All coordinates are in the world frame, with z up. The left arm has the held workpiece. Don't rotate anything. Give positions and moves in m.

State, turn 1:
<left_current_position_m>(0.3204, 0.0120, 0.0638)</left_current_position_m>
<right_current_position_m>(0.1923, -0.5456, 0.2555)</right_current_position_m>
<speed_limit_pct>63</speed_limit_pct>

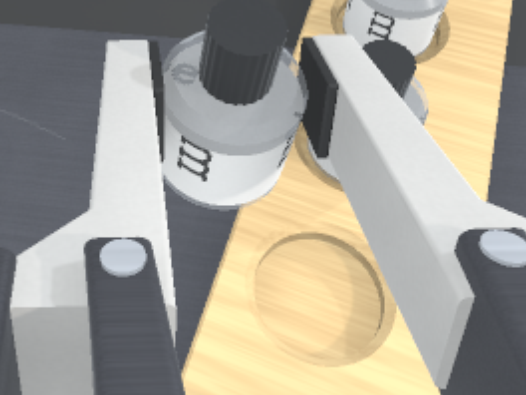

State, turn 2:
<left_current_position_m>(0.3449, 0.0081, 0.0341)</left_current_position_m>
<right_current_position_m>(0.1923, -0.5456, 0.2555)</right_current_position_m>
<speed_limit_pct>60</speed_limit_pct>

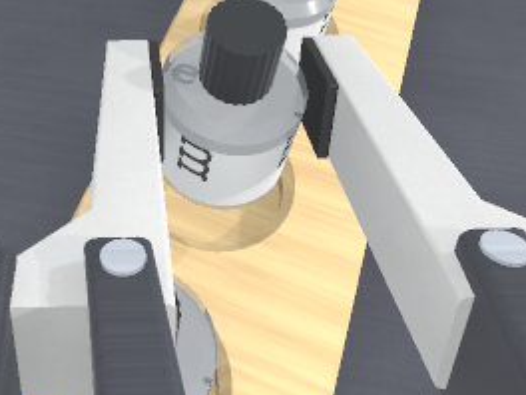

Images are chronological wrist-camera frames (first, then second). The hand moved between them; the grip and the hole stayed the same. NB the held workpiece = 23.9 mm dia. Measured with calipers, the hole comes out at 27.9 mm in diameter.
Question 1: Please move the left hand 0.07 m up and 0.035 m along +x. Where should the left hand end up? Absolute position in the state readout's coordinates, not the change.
(0.3799, 0.0081, 0.1041)

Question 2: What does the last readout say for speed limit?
60%

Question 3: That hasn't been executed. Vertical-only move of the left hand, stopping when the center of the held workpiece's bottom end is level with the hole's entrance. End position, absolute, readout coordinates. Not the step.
(0.3449, 0.0081, 0.0273)
